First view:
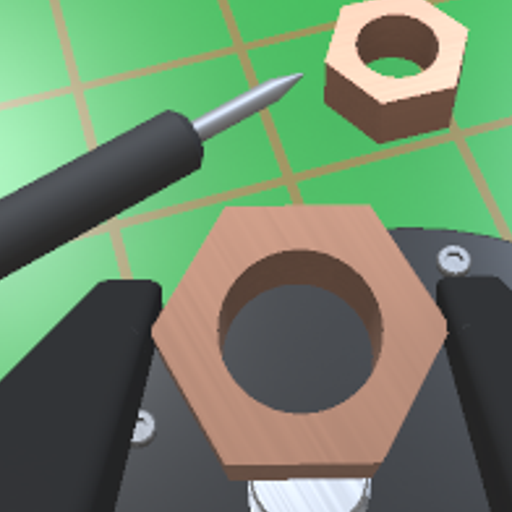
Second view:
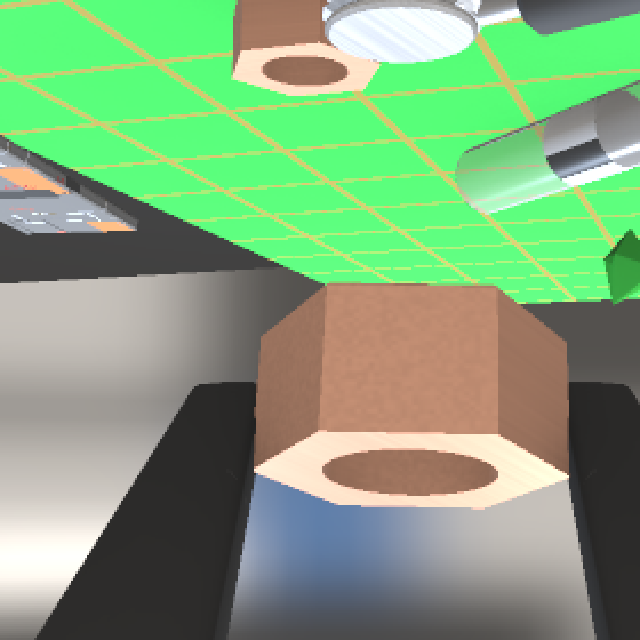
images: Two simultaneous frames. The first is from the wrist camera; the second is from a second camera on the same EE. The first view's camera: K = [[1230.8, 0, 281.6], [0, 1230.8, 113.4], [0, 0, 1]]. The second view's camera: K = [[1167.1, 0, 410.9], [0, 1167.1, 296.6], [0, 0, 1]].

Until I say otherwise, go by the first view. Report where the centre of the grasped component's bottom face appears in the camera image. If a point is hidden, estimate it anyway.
(297, 357)
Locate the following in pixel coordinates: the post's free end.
(309, 471)
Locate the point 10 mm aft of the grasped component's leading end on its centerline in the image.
(299, 337)
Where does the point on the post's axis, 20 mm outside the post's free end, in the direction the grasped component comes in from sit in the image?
(309, 407)
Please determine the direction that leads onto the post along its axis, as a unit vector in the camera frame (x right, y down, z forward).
[0.02, 0.60, 0.80]
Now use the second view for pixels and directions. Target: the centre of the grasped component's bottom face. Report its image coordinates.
(413, 336)
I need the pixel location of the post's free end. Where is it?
(401, 36)
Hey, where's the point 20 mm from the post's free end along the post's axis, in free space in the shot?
(401, 232)
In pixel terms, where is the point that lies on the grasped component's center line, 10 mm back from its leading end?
(411, 436)
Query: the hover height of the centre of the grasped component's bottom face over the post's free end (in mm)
30 mm
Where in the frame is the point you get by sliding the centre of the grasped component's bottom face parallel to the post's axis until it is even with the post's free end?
(413, 41)
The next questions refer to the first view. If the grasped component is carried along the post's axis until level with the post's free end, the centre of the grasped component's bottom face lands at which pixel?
(299, 461)
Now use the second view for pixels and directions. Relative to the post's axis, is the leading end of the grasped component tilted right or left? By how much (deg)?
right, 1 degree
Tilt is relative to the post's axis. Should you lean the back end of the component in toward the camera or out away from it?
away
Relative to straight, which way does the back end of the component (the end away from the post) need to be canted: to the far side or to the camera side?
Far side
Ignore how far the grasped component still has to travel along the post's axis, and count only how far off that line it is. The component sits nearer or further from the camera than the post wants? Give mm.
Further, 1 mm.
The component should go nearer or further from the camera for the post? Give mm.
Nearer, 1 mm.
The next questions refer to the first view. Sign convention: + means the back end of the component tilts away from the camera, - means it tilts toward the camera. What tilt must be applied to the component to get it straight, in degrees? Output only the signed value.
+14
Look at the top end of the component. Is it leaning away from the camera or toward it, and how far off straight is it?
Toward the camera, 14 degrees
